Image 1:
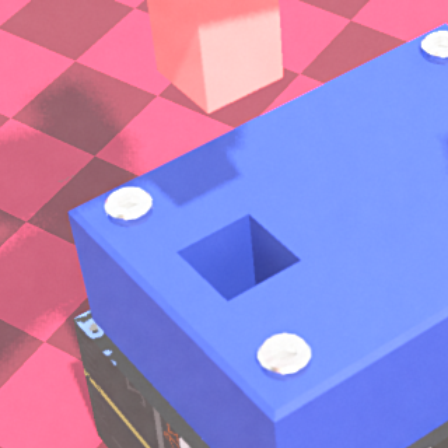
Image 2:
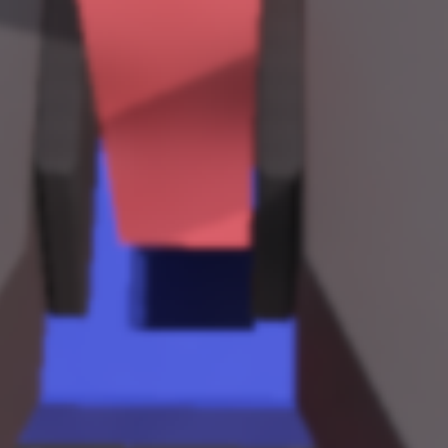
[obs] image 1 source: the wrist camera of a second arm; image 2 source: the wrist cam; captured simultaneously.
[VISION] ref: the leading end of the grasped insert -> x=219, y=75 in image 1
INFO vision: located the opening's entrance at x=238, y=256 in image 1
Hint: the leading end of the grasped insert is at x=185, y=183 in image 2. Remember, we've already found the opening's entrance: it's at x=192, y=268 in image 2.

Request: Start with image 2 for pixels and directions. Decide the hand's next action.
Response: It's lined up and straight, so slide it straight in.
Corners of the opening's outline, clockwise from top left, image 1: x=176, y=252, x=248, y=213, x=301, y=260, x=227, y=301
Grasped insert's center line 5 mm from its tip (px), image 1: x=215, y=32
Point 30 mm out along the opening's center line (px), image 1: x=214, y=30
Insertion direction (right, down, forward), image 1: [0.04, 0.66, 0.75]
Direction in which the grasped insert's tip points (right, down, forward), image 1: [0.04, 0.65, 0.76]
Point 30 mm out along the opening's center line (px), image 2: x=185, y=164
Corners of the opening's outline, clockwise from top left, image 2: x=131, y=205, x=257, y=208, x=255, y=332, x=127, y=330
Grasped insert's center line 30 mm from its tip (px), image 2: x=178, y=44
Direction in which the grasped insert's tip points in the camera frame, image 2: [0.01, 0.33, 0.94]
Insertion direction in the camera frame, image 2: [0.02, 0.33, 0.94]
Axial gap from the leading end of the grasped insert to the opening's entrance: 24.7 mm
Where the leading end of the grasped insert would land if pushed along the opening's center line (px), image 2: x=192, y=267
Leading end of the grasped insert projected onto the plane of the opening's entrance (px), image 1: x=238, y=255
